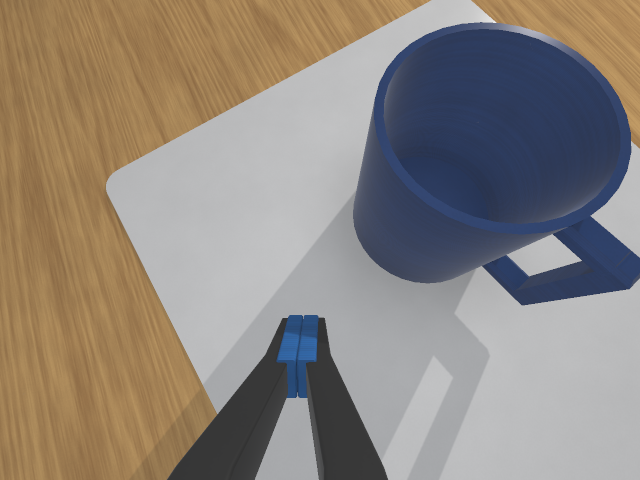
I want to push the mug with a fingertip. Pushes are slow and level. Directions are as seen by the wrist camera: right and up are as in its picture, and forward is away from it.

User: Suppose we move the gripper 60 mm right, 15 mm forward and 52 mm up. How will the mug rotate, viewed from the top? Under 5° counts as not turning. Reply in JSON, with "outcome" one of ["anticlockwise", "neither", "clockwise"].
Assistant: {"outcome": "neither"}
